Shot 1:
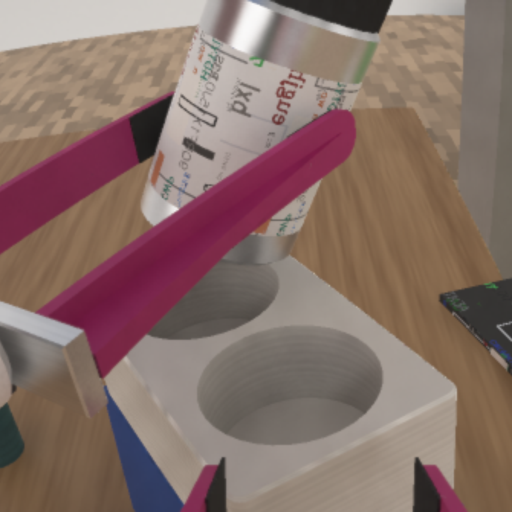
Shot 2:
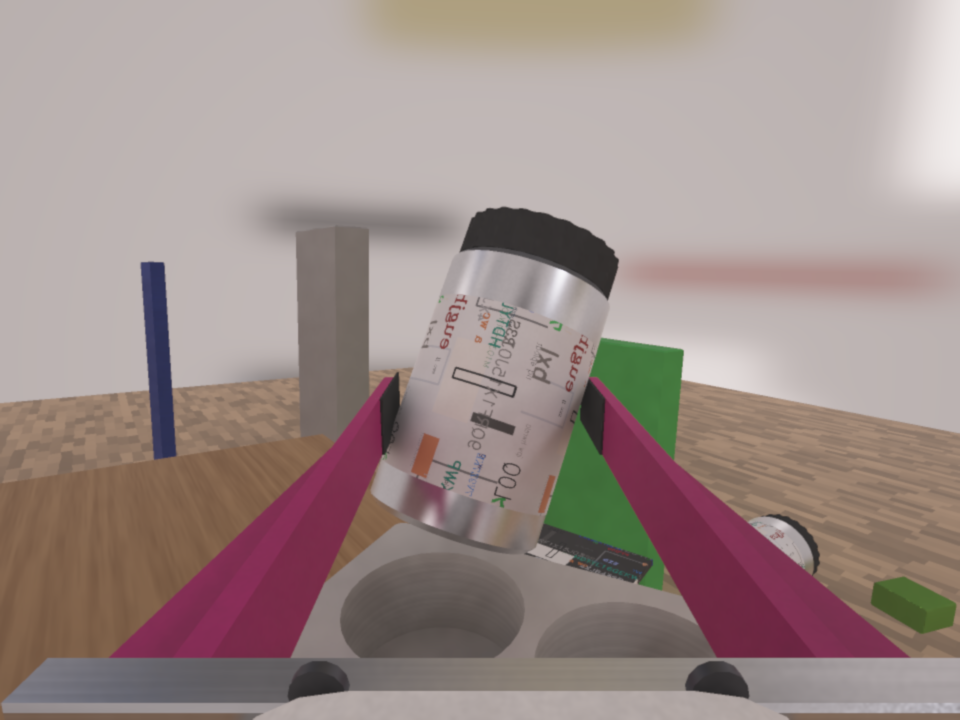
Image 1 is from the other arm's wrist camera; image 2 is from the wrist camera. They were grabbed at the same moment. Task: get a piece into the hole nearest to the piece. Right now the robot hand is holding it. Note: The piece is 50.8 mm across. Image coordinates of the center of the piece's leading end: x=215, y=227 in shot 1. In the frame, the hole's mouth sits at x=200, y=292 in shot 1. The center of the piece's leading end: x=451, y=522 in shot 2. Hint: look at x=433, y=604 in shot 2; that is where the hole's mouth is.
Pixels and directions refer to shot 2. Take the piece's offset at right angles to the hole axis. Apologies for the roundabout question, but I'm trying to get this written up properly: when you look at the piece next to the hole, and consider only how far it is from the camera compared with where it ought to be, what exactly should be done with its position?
Move it closer to the camera

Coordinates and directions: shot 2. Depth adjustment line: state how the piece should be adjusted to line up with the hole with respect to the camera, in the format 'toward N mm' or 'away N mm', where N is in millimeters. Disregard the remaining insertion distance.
toward 7.2 mm

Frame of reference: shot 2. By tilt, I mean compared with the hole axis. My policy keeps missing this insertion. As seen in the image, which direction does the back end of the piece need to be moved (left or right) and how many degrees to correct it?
Left, 20 degrees

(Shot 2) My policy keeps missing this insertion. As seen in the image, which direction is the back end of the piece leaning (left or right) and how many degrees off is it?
Right, 20 degrees

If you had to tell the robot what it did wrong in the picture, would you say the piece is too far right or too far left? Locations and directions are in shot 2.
I'd say it's too far right.

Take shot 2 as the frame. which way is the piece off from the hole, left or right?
right

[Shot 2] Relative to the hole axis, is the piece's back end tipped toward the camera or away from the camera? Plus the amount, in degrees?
Away, 19°

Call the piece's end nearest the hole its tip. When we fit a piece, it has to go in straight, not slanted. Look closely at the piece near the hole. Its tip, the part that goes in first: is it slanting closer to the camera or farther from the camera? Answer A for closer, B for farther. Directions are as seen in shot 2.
A
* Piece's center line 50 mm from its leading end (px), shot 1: x=268, y=84
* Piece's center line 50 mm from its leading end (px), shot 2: x=504, y=362
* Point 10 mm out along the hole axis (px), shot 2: x=433, y=573
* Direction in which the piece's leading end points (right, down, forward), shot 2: [-0.32, 0.94, -0.13]
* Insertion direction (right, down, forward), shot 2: [0.00, 0.98, 0.22]
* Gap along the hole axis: 21.7 mm
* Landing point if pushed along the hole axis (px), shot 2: x=452, y=587
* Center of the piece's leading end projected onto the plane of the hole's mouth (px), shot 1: x=226, y=284
